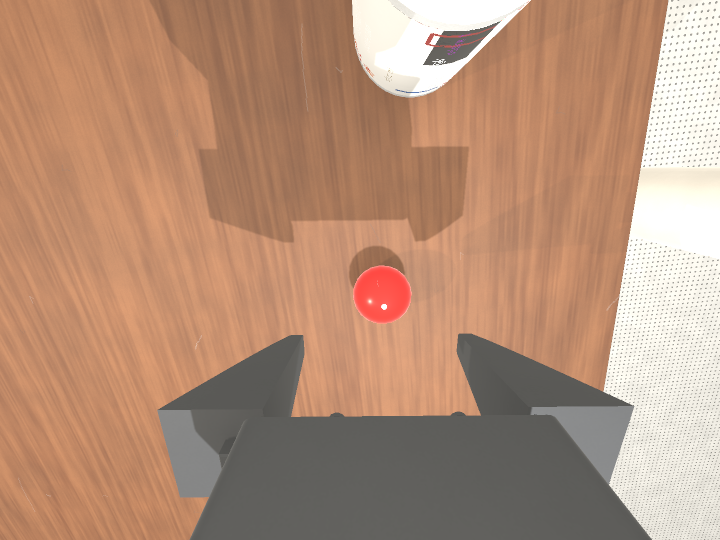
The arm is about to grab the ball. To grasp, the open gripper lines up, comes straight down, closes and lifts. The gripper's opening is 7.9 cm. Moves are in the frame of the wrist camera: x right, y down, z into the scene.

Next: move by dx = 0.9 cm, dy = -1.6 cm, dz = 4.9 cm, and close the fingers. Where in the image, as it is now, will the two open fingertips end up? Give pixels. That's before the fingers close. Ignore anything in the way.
(330, 303) and (447, 302)

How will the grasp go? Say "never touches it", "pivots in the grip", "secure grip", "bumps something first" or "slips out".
slips out

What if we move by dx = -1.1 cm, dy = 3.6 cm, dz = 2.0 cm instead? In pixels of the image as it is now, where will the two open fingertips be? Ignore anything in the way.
(291, 397) and (428, 396)

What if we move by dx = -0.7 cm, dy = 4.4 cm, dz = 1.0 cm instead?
(294, 420) and (439, 419)

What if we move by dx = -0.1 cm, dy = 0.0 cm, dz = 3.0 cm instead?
(311, 332) and (440, 331)

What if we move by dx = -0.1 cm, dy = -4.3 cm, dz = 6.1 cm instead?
(318, 263) and (428, 262)

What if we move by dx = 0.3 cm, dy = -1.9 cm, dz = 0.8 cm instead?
(312, 305) and (459, 303)

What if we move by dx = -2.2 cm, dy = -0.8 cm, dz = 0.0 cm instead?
(260, 327) and (414, 326)

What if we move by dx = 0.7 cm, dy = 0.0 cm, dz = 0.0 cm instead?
(317, 343) and (470, 342)
